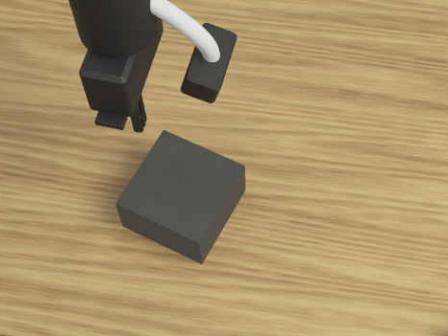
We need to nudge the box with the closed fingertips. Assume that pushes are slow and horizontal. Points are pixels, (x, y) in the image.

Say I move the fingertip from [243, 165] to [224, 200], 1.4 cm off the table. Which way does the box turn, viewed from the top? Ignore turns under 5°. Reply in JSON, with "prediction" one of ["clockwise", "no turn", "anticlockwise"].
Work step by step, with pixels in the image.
In the image, it goes mostly down.
The center of mass is at [182, 196]. Projected to the push's height, it's at [183, 201].
The push's line passes right of the center of mass.
Pushing down, right of the center of mass, turns it clockwise.
Answer: {"prediction": "clockwise"}
